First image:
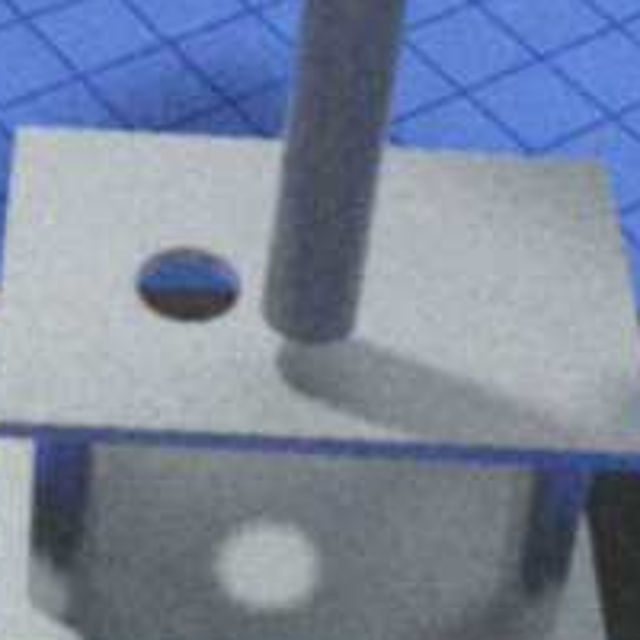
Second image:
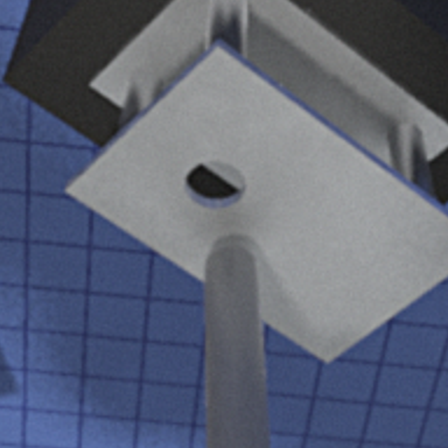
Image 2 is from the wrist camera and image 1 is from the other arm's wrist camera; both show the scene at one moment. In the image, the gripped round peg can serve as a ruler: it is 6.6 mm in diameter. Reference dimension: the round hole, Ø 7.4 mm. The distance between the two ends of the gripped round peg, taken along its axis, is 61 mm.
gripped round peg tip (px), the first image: [309, 311]
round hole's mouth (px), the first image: [188, 284]
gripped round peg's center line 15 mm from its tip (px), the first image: [336, 128]
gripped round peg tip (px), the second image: [230, 266]
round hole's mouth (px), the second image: [215, 185]
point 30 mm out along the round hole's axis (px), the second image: [203, 386]
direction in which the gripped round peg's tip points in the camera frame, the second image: [-0.02, -0.48, 0.88]
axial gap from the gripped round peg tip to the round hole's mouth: 3.8 mm
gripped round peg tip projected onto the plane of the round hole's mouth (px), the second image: [231, 244]
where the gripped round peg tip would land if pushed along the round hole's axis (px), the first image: [304, 353]
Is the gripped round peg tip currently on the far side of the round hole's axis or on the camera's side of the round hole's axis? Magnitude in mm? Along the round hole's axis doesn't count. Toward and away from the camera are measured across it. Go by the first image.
5.1 mm to the camera's side
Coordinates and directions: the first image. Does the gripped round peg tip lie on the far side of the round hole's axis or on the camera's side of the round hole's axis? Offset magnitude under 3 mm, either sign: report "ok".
camera's side
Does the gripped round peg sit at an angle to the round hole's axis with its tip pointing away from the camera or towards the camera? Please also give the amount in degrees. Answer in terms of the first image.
4° towards
